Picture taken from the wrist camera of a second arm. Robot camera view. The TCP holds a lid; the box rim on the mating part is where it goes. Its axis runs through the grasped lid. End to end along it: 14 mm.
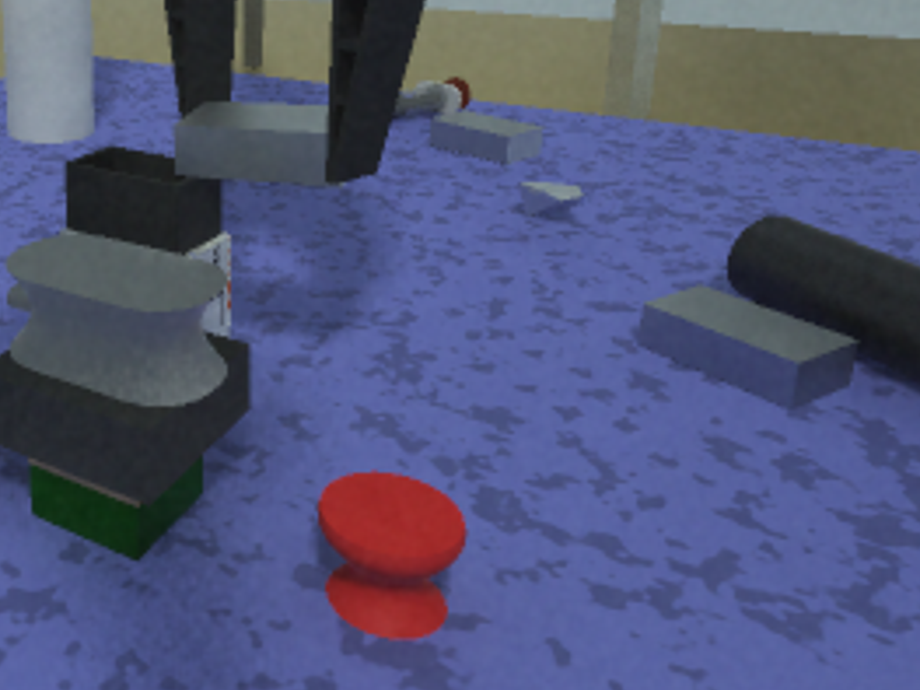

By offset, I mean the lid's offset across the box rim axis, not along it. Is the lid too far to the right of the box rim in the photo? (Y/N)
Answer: Y
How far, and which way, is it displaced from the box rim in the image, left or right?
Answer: 33.4 mm right
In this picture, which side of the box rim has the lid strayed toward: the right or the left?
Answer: It has strayed toward the right.
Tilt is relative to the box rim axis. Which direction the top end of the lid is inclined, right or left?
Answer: It is inclined to the left.
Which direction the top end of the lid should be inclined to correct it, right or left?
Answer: It should be inclined to the right.
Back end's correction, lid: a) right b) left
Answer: a
